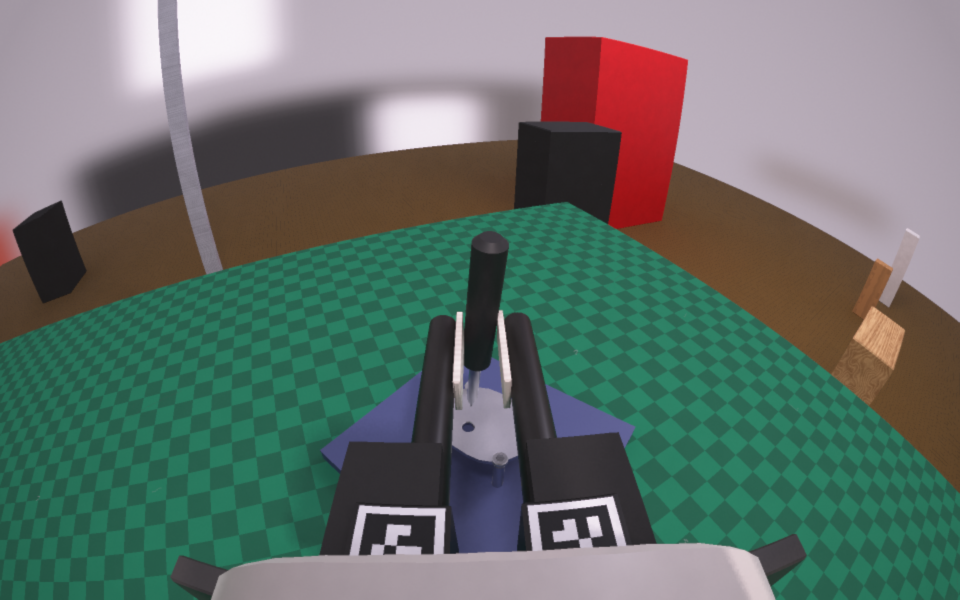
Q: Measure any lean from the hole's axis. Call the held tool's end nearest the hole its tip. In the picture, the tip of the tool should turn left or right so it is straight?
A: right
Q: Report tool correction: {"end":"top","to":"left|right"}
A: {"end":"top","to":"left"}
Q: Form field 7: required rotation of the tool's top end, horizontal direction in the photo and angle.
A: Left, 4°
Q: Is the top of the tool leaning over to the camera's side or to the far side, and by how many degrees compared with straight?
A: To the camera's side, 6 degrees.
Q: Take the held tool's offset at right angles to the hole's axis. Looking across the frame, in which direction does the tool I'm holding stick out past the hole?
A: To the right.
